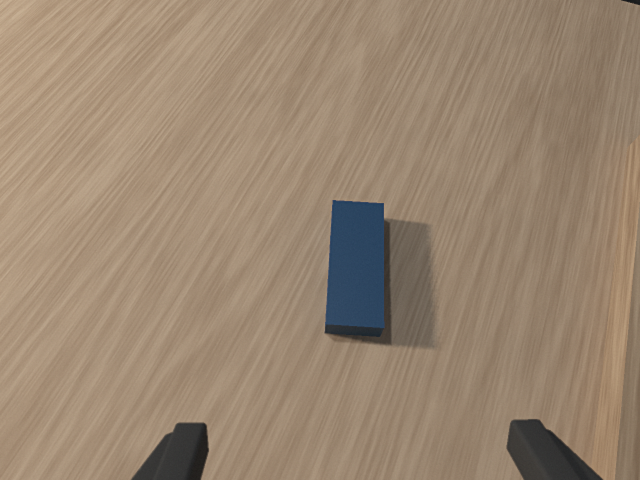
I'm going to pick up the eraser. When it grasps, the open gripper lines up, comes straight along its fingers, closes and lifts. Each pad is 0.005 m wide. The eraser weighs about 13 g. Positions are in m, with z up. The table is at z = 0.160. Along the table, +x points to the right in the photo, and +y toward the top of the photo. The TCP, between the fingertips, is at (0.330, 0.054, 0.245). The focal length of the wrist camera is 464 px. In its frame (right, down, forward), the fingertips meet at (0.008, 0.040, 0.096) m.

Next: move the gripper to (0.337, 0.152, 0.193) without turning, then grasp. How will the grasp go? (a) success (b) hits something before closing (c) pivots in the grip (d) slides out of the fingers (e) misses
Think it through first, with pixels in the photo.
Open fingertips: (276, 185) and (429, 185)
Their height above the table: 0.033 m
Way in: clear.
Between the pads: nothing. They close 0.026 m to the side of it.
Answer: e

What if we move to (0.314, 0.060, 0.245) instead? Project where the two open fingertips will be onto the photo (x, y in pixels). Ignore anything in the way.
(133, 409) and (426, 406)

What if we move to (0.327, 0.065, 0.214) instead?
(222, 405) and (446, 403)

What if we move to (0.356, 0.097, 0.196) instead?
(326, 315) and (505, 314)

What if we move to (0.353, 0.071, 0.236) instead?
(318, 367) and (573, 365)
